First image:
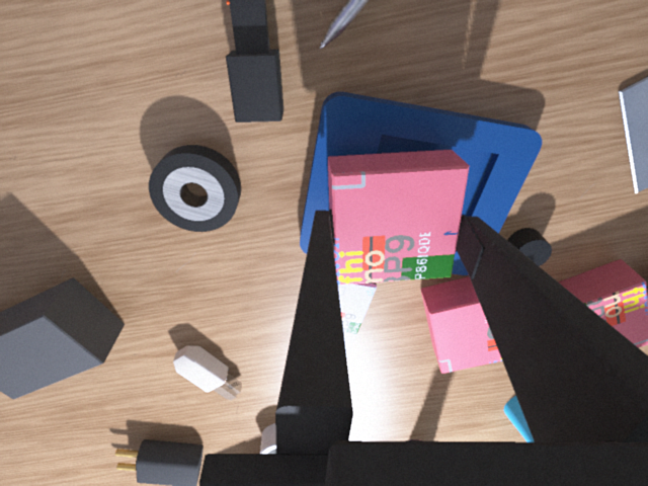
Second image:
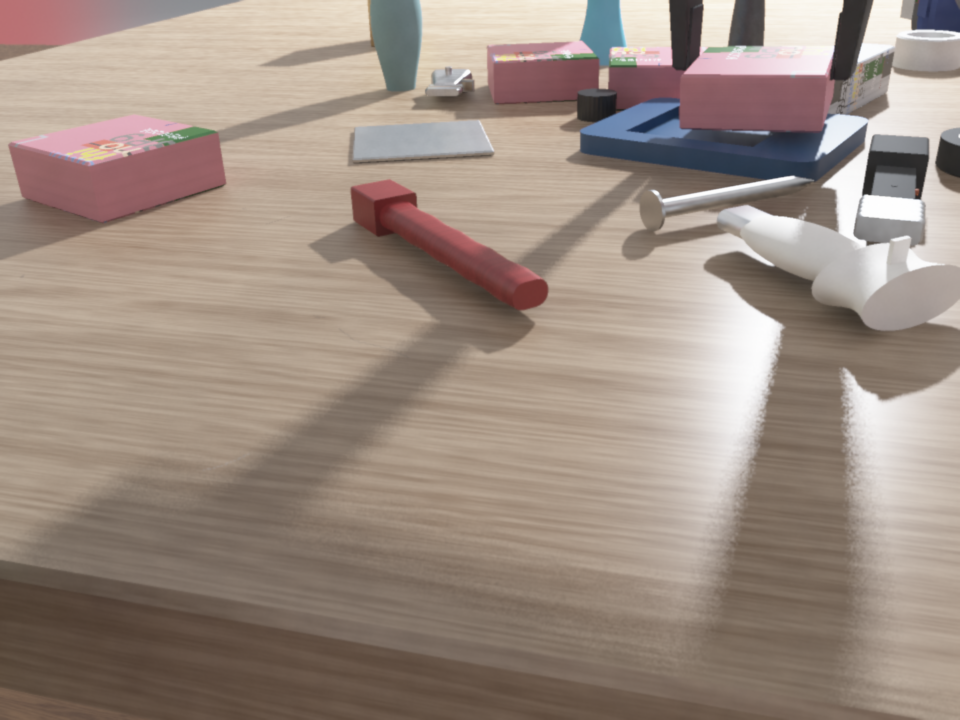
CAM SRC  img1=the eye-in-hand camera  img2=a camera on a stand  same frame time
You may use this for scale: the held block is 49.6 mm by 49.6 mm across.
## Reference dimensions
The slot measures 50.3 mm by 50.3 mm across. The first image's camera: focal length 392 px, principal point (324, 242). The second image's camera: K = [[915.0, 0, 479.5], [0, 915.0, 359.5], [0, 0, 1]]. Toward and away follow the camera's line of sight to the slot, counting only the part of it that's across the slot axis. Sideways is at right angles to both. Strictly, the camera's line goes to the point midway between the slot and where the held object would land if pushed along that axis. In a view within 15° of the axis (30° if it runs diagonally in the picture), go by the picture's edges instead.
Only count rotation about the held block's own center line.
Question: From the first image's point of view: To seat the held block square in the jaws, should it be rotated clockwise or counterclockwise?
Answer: Clockwise
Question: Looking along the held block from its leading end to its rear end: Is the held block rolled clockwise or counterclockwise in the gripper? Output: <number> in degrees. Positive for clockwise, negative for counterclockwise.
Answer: +5
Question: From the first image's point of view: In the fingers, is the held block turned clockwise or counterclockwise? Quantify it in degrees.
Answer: Counterclockwise, 5°
